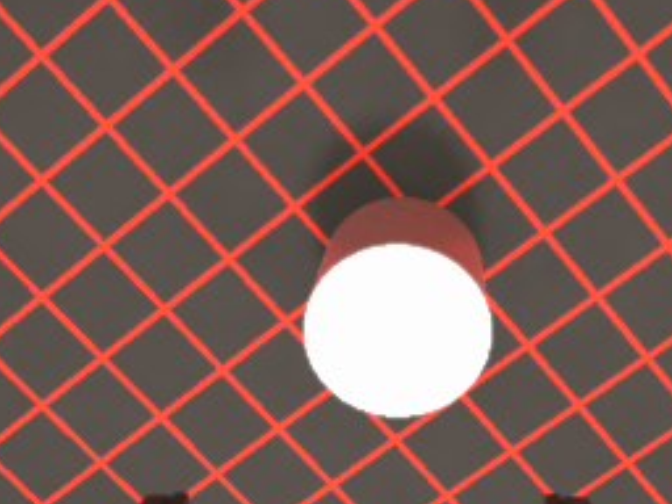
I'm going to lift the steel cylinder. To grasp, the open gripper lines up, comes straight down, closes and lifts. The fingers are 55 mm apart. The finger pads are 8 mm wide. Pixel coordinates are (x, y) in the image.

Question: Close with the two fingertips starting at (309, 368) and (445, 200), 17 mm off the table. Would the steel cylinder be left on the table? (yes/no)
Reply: no
